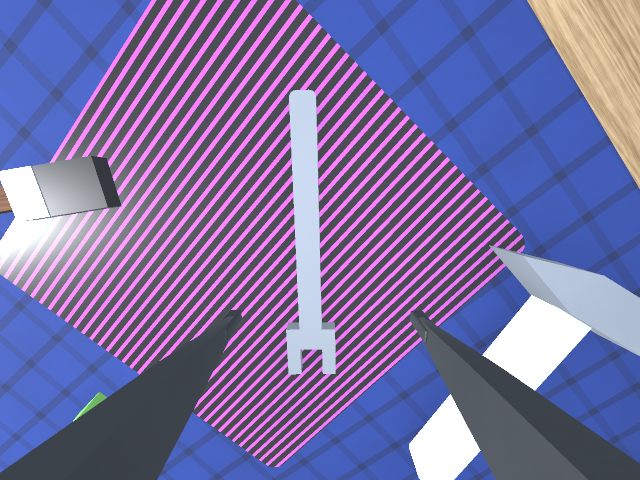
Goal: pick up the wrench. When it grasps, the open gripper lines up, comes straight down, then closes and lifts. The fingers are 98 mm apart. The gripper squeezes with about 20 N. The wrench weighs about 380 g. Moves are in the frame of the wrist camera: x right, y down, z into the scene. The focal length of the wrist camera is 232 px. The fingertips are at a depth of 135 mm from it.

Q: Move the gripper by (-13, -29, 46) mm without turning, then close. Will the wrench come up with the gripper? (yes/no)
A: yes
